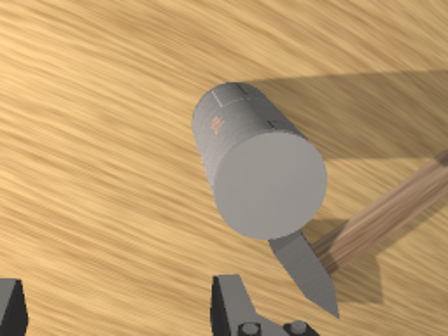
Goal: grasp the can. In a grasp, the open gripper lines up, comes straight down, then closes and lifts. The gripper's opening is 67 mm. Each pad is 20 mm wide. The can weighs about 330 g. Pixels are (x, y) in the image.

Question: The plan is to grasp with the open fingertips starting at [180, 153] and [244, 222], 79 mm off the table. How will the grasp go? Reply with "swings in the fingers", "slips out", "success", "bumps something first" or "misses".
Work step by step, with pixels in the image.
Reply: Way in: clear.
The fingers overlap it by 43 mm from their tips.
They meet a corner or a slope.
That's too steep for friction to hold.
Answer: slips out
